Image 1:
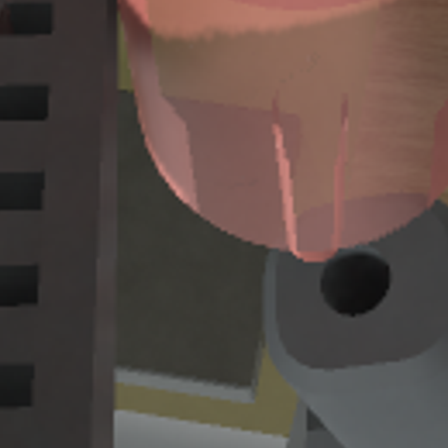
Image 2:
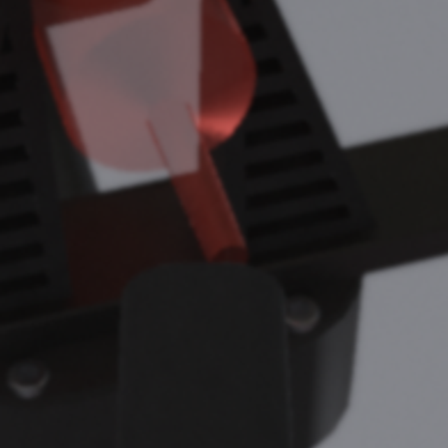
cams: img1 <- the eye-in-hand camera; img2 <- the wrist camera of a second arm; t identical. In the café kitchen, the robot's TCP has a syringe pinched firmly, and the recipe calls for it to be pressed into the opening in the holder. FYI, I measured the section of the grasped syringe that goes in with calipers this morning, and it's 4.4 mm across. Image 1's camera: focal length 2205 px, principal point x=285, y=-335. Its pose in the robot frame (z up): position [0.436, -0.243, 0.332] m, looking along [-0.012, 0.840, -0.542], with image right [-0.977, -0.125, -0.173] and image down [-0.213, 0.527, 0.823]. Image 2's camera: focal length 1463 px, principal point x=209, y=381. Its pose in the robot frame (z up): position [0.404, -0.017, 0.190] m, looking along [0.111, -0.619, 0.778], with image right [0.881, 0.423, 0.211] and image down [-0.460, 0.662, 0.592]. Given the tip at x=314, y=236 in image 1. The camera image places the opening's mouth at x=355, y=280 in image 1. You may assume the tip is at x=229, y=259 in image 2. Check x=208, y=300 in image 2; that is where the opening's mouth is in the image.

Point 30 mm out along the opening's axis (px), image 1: x=205, y=76
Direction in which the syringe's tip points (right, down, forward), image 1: [0.02, 0.58, 0.81]
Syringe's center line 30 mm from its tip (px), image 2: x=141, y=51
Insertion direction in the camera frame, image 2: [0.01, 0.81, -0.59]
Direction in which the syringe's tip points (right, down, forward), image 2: [0.29, 0.75, -0.60]
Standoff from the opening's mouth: 2.7 mm
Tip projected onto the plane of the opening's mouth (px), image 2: x=229, y=283
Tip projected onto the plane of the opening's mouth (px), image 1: x=326, y=252
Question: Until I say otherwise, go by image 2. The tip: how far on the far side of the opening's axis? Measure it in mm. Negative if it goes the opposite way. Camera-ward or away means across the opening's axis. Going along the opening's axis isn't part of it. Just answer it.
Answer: -2.2
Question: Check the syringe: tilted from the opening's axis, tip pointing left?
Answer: No
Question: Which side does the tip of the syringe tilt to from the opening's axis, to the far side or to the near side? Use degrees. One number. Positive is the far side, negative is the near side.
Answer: -2
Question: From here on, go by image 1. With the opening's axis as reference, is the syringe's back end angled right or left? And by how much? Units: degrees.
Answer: Right, 16°
